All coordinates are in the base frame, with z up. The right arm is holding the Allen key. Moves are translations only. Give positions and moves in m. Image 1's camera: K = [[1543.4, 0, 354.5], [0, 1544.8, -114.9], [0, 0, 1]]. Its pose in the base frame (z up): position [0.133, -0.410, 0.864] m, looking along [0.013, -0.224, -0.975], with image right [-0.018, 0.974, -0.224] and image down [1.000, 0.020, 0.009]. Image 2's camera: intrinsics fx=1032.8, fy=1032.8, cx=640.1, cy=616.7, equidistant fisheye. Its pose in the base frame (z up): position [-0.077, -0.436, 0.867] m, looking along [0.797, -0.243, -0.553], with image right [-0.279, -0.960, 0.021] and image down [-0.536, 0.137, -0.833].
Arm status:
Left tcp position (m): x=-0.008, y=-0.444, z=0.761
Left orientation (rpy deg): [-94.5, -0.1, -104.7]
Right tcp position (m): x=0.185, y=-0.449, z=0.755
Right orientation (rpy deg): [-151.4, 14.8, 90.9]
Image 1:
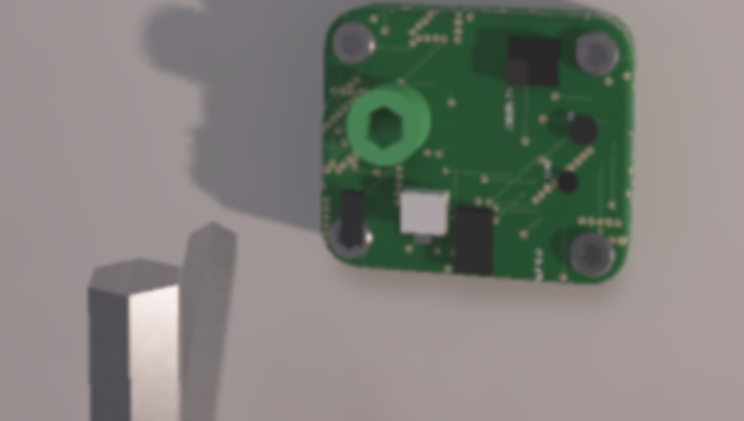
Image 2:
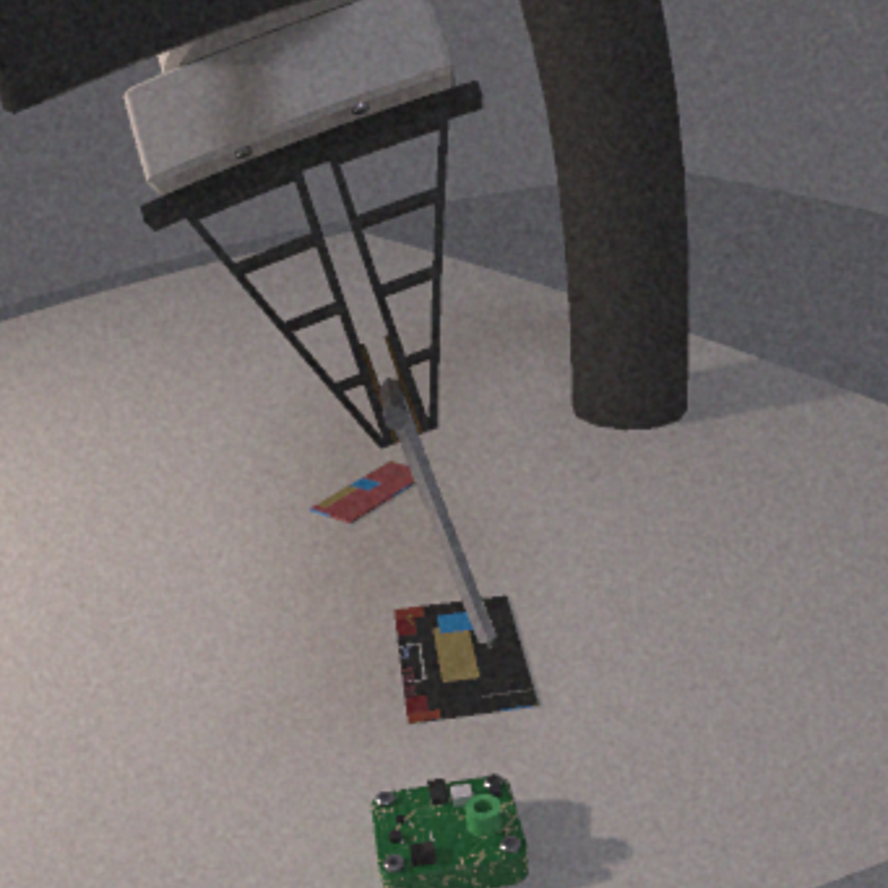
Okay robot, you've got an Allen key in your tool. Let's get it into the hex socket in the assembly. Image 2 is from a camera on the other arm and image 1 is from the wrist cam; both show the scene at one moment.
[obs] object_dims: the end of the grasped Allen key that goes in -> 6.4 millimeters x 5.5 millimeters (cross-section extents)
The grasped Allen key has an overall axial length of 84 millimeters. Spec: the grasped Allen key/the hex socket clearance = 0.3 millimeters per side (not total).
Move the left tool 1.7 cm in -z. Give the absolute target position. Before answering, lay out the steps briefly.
Now at x=-0.008, y=-0.444, z=0.761
Move by x=0.000, y=0.000, z=-0.017
x: -0.008 + 0.000 = -0.008
y: -0.444 + 0.000 = -0.444
z: 0.761 - 0.017 = 0.744
Answer: x=-0.008, y=-0.444, z=0.744

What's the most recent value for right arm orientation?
[-151.4, 14.8, 90.9]
